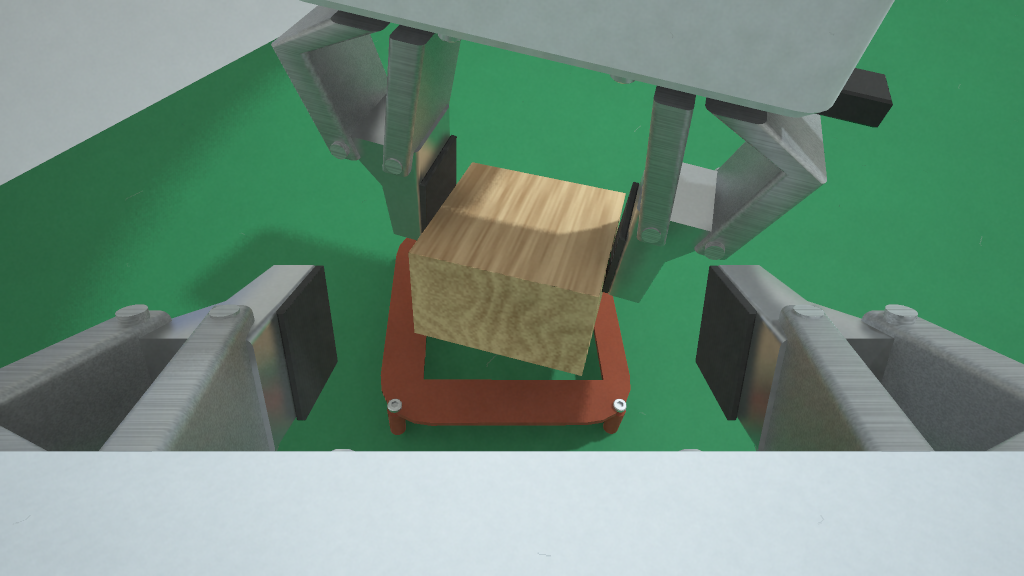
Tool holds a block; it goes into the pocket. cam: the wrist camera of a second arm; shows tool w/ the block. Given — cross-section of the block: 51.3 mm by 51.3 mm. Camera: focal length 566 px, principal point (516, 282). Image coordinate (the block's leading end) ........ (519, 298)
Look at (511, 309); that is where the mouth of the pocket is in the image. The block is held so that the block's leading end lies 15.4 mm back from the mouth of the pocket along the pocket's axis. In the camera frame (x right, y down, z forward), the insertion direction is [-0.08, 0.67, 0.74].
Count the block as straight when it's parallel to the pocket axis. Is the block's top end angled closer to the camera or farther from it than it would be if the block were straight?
It's angled farther from the camera.
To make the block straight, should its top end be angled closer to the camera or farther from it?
It should be angled closer to the camera.
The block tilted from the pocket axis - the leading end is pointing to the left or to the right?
right
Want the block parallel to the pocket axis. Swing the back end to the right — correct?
yes
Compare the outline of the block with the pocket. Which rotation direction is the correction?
Counterclockwise
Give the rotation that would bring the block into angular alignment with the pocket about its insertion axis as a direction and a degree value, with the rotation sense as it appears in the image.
anticlockwise 19 deg
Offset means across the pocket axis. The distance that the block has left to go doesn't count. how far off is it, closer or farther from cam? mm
closer, 7.4 mm
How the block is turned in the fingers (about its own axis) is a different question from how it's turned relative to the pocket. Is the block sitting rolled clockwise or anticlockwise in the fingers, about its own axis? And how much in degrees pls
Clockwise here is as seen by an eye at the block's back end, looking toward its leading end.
0°
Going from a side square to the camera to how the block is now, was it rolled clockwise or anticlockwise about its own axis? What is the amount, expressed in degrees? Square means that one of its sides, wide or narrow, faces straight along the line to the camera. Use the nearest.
clockwise, 12°
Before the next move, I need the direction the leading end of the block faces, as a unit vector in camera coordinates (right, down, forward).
[-0.07, 0.75, 0.66]
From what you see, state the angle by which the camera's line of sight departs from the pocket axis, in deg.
40°
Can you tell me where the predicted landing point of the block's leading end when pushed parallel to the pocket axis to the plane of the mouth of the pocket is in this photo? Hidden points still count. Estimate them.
(515, 326)
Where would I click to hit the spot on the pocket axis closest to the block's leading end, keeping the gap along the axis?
(514, 280)
